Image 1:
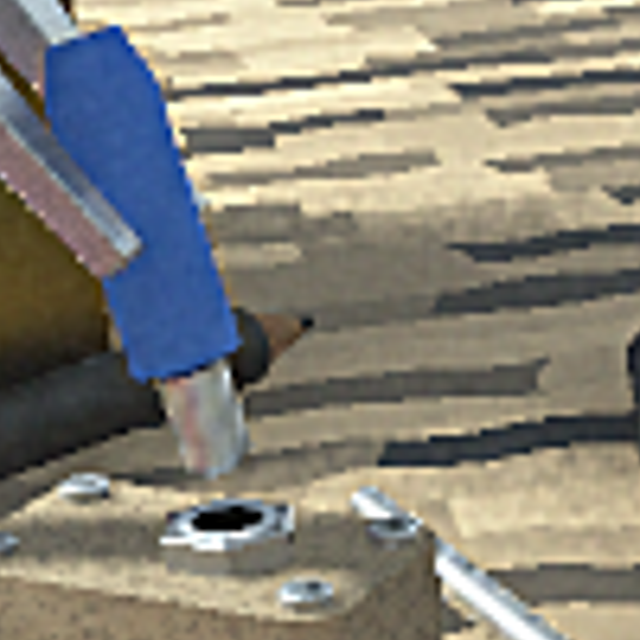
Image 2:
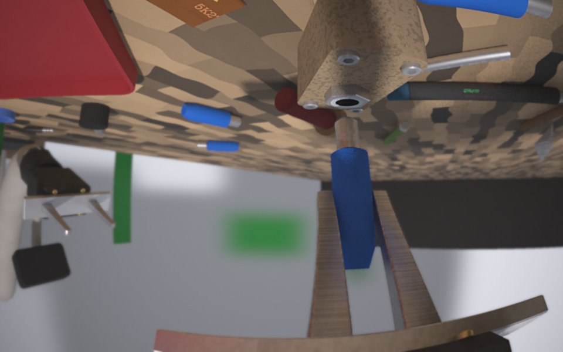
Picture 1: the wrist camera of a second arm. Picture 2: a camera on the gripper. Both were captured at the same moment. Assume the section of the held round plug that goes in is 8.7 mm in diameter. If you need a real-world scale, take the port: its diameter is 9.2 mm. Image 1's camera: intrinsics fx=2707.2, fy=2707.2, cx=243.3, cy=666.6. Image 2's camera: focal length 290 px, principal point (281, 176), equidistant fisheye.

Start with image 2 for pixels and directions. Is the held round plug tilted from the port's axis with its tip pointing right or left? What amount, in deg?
left, 4°

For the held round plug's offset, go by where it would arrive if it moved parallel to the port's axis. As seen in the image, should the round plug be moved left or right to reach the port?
Right

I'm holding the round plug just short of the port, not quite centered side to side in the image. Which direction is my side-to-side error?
Leftward.

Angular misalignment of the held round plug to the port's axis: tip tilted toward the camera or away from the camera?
away

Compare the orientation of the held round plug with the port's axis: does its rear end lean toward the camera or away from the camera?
toward
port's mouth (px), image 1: (227, 520)
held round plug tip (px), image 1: (222, 468)
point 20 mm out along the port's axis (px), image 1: (212, 364)
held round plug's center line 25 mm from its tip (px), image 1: (158, 272)
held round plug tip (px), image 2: (345, 120)
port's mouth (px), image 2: (347, 102)
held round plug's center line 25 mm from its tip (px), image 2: (351, 184)
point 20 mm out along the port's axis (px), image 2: (348, 154)
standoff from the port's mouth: 7.1 mm
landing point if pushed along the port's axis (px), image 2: (345, 102)
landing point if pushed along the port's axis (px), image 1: (227, 522)

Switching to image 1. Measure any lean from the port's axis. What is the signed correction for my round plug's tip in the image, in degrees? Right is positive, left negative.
-12°

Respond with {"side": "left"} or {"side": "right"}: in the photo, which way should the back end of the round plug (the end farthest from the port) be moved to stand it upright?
{"side": "right"}
